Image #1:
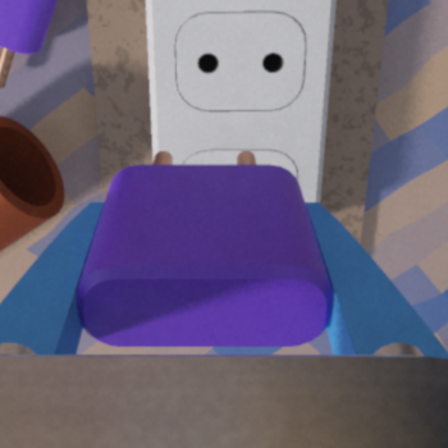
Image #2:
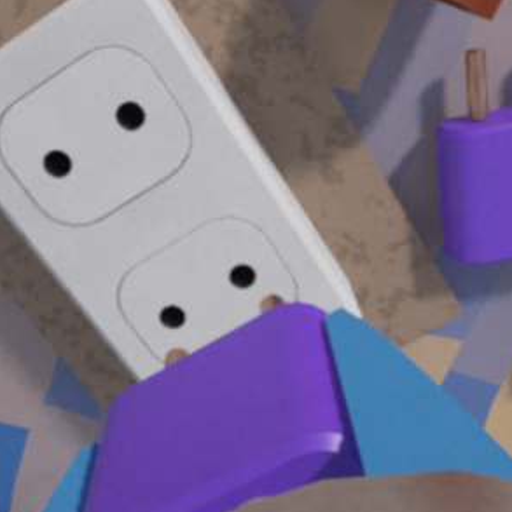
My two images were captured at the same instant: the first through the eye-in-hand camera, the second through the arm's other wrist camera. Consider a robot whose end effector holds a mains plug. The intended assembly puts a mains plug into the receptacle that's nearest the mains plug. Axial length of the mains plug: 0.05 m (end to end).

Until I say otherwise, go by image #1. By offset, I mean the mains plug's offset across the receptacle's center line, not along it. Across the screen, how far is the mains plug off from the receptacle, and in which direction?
11.4 mm to the left

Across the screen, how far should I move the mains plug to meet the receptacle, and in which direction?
11.4 mm to the right

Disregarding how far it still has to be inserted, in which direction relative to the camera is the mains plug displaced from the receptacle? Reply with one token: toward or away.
away

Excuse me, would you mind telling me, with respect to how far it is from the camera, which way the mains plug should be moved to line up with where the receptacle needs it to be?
Nearer the camera

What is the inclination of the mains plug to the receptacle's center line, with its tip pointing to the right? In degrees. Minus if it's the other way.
0

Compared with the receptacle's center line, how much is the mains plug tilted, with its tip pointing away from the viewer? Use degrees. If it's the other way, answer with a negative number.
0

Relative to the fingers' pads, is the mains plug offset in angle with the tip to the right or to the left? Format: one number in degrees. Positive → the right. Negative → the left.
0
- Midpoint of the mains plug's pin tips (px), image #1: [204, 158]
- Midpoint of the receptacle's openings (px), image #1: [240, 63]
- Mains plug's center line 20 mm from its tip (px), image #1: [204, 205]
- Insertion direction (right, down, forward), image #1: [0.00, -0.37, 0.93]
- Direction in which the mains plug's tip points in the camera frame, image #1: [0.00, -0.37, 0.93]
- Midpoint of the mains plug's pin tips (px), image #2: [224, 331]
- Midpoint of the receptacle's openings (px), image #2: [207, 297]
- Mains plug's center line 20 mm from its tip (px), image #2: [225, 397]
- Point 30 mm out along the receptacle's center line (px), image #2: [204, 365]
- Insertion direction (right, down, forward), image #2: [0.00, -0.37, 0.93]
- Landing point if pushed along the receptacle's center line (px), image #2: [223, 241]
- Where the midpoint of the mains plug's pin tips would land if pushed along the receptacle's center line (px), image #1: [204, 93]

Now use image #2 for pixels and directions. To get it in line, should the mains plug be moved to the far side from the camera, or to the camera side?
To the far side from the camera, 13.8 mm.

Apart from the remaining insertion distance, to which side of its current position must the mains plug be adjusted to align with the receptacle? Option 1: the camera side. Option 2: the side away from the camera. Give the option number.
2
